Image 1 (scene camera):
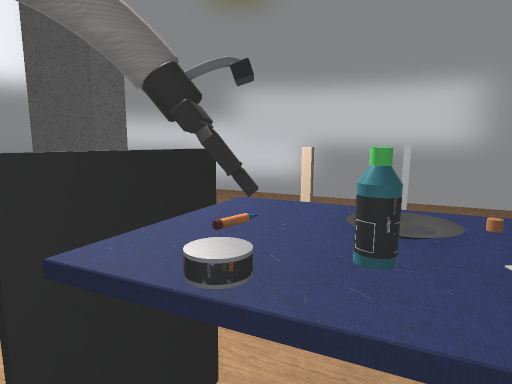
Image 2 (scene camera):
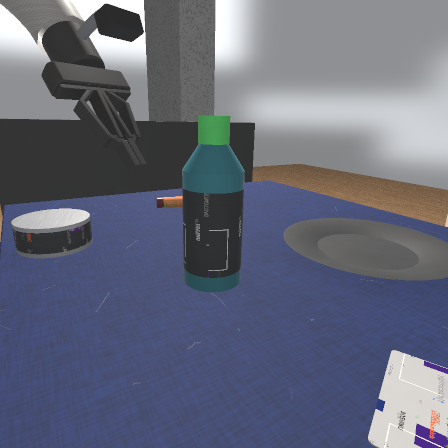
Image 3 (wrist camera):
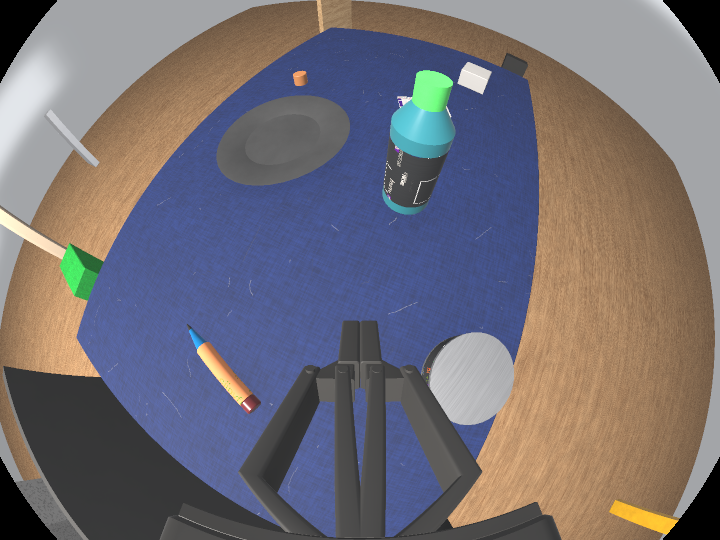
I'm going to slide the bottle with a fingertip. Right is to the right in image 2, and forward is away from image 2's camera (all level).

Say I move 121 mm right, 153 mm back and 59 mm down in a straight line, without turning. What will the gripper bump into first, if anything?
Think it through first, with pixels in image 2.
Path of the gripper's tip: (137, 168) to (228, 256)
Height above the table: 88 mm to 29 mm
After 145 mm, a finger hits the bottle at (194, 222).
Answer: The bottle
